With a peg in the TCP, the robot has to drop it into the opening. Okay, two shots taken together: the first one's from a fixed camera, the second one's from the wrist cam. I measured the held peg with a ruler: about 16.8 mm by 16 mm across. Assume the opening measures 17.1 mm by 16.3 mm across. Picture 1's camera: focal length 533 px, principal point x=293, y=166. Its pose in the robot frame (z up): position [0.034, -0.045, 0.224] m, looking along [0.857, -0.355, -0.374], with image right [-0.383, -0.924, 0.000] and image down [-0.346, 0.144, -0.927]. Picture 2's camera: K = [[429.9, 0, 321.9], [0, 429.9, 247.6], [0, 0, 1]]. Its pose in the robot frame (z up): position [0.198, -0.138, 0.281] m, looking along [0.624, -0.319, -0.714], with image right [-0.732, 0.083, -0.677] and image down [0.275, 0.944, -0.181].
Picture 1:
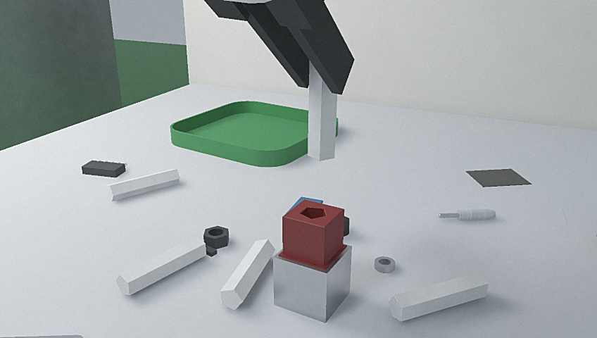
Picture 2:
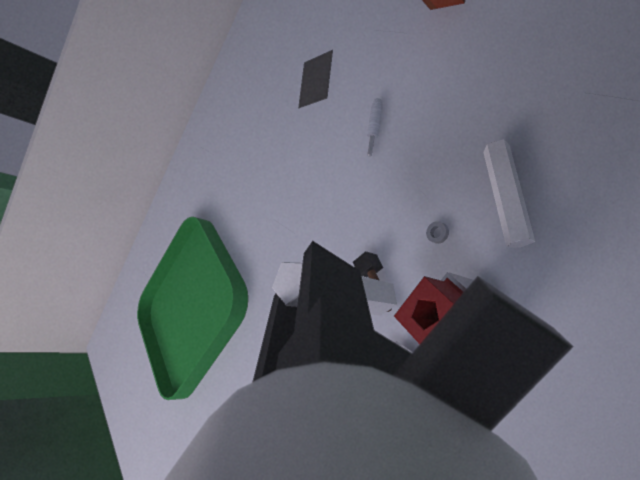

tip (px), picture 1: x=321, y=155
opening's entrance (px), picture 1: x=313, y=212
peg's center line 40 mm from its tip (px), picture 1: x=323, y=94
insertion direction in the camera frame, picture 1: [0.00, 0.93, 0.37]
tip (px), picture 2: x=382, y=297
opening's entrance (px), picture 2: x=425, y=313
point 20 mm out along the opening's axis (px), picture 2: x=405, y=310
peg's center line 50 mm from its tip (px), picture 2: x=321, y=287
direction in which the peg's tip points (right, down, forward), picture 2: [0.60, 0.17, 0.78]
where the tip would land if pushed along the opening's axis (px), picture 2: x=422, y=304
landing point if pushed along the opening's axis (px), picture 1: x=320, y=210

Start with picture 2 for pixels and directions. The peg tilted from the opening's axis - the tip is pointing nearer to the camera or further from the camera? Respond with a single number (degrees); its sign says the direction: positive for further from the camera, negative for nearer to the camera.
6

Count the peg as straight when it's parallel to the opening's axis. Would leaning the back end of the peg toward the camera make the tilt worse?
Yes

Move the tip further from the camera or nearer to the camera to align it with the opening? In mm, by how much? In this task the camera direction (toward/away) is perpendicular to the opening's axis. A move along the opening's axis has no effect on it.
nearer, 2.2 mm

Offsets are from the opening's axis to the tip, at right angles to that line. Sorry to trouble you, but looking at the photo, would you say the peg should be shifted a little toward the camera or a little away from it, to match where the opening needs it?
toward

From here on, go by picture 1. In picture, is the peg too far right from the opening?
Yes
